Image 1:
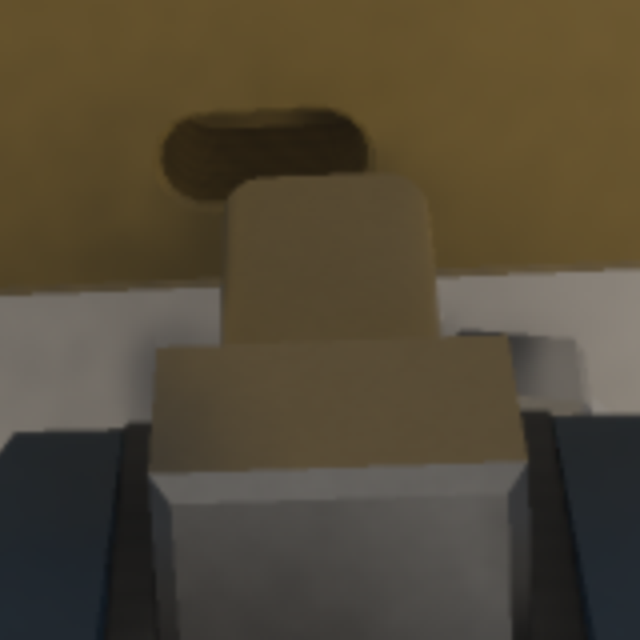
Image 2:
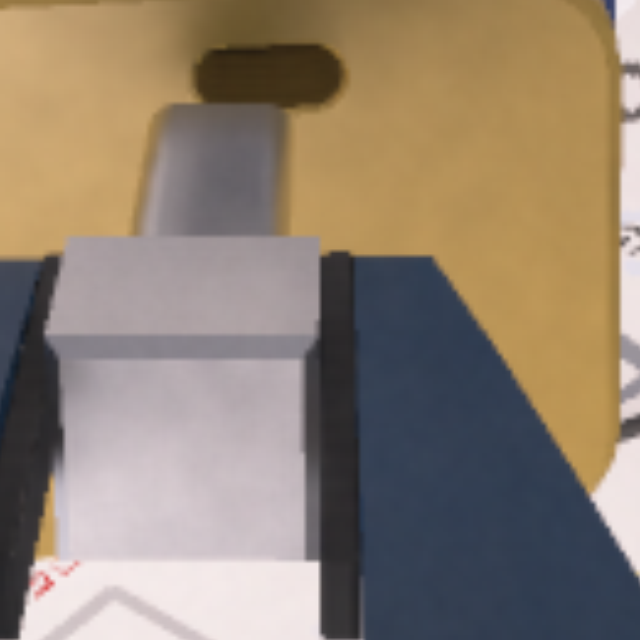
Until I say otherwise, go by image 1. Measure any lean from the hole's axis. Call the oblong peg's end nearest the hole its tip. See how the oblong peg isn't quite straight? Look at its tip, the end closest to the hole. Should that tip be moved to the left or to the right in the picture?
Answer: Right
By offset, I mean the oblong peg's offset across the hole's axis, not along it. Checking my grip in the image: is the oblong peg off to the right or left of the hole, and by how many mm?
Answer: Right, 4.1 mm
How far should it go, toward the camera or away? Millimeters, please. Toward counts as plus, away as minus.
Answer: -0.9 mm
